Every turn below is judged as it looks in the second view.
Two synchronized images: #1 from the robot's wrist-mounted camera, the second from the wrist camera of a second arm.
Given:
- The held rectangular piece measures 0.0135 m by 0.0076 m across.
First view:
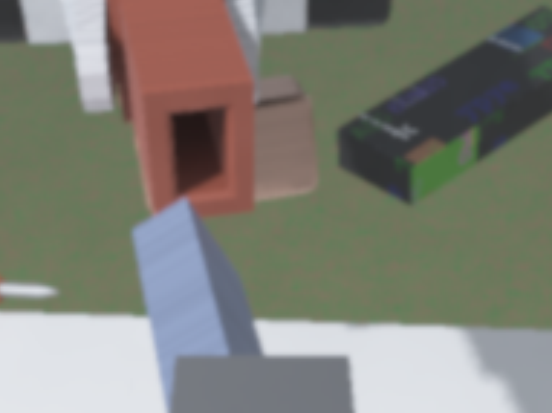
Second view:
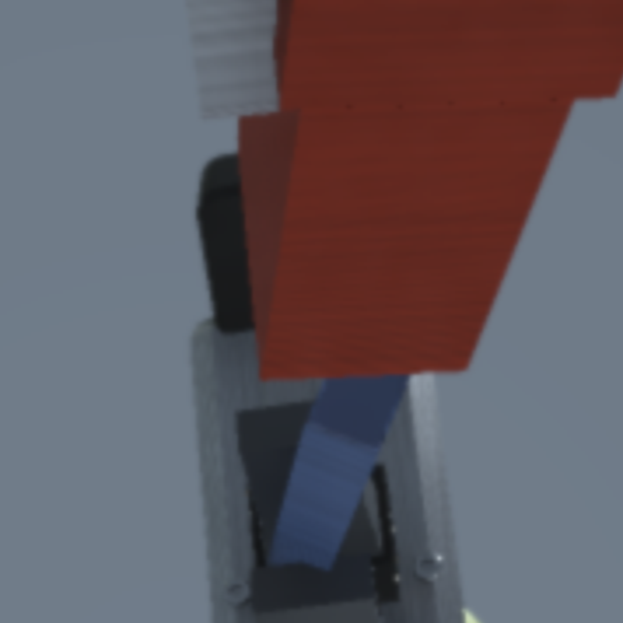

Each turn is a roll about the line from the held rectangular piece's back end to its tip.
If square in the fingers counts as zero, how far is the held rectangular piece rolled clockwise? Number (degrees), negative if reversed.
26.6

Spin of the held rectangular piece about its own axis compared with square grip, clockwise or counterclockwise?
Clockwise
